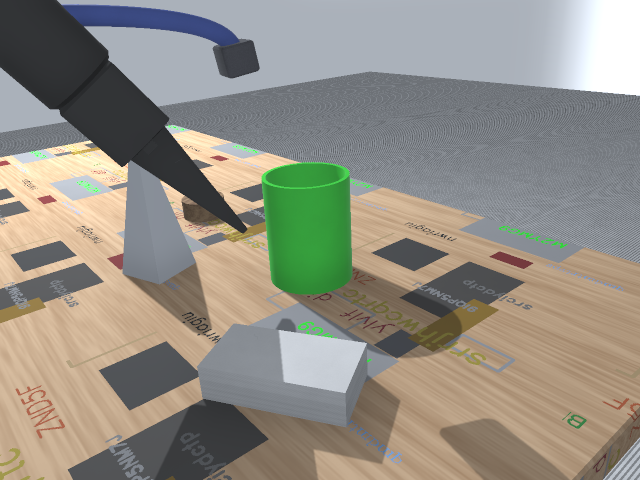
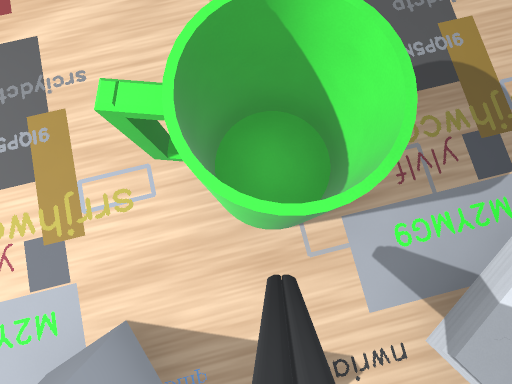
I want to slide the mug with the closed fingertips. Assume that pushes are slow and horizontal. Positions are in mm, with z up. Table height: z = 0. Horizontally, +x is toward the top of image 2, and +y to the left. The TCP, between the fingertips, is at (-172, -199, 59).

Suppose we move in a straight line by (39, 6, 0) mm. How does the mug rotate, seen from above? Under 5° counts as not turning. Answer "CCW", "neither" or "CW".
neither
